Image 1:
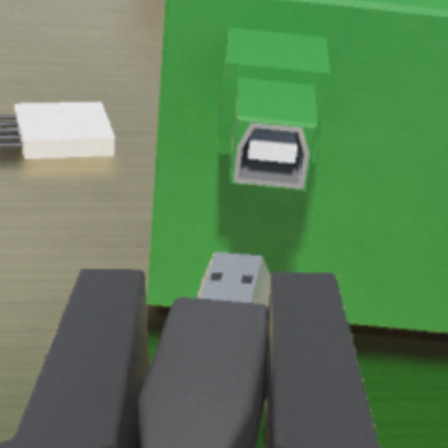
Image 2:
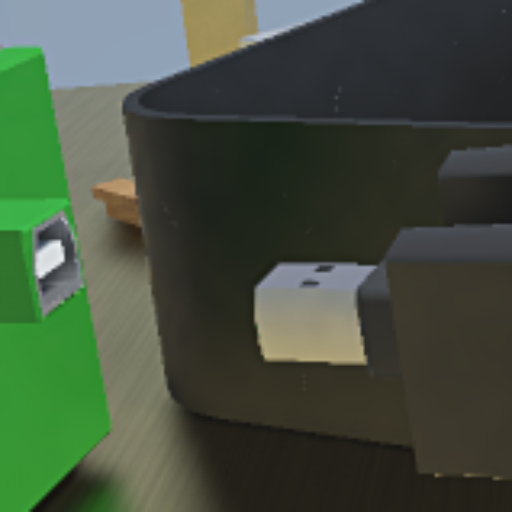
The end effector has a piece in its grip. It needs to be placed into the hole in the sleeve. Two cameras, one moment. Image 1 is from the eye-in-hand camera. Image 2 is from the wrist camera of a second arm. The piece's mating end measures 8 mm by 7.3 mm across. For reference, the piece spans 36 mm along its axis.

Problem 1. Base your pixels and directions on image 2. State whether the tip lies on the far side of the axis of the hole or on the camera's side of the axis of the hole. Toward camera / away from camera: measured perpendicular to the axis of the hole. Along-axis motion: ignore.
Camera's side
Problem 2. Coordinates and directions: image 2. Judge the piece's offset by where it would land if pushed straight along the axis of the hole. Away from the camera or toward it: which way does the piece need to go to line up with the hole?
away
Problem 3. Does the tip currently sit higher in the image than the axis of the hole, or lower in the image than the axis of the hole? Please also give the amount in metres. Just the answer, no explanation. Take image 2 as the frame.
Lower, 0.0048 m
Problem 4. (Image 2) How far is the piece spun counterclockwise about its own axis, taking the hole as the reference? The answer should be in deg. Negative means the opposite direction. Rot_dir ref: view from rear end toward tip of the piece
5
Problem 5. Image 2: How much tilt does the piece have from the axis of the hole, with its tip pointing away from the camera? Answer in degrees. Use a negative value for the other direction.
7
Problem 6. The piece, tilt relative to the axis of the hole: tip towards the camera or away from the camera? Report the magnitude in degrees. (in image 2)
Away, 7°
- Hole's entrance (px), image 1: (272, 155)
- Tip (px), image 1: (238, 279)
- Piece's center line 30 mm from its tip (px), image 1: (194, 438)
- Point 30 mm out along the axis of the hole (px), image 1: (274, 277)
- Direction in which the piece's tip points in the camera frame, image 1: [0.15, -0.58, 0.80]
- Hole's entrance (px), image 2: (55, 260)
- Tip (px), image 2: (272, 308)
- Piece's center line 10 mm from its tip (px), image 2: (363, 311)
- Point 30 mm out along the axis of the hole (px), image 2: (322, 261)
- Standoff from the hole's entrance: 0.0256 m
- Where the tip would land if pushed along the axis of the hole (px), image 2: (45, 305)
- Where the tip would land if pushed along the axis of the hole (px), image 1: (241, 176)
